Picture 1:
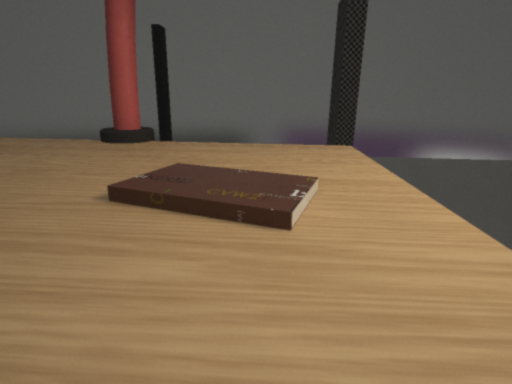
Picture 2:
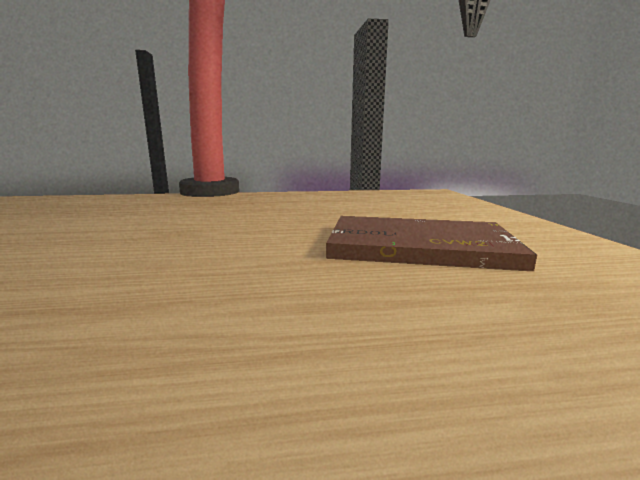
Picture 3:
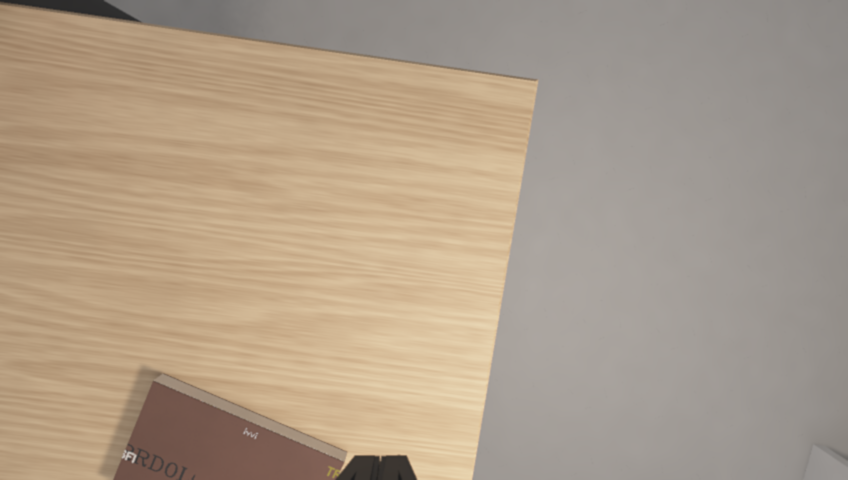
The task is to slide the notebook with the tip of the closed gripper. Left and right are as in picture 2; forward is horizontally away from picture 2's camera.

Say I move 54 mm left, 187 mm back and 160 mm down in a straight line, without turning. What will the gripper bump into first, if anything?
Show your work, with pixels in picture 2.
Path of the gripper's tip: [470, 36] to [473, 207]
Height above the table: 196 mm to 36 mm
Nothing is in the way.
Answer: Nothing
